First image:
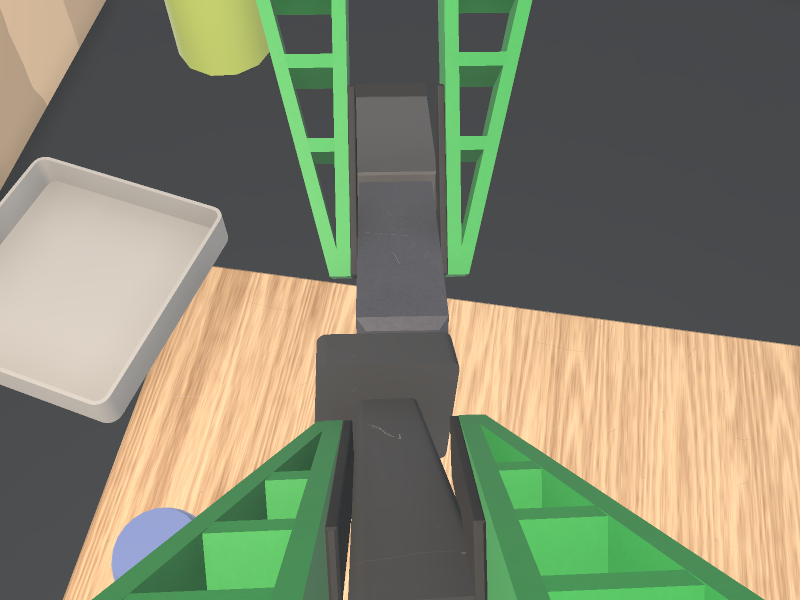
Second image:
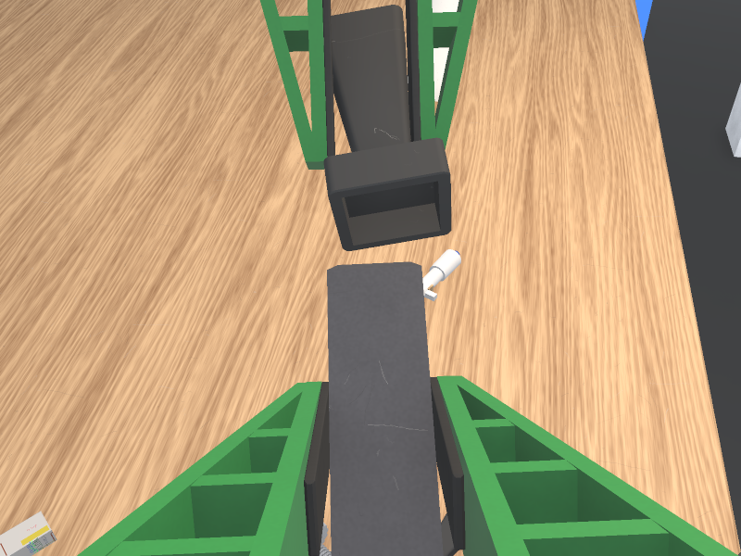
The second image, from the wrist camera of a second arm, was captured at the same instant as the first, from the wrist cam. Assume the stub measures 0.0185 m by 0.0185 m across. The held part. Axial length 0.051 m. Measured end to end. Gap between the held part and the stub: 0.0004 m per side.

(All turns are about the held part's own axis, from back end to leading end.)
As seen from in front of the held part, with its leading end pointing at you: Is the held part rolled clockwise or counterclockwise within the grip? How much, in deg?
6° counterclockwise
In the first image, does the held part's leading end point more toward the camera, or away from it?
away
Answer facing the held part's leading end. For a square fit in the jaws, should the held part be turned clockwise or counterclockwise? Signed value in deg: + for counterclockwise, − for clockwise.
-6
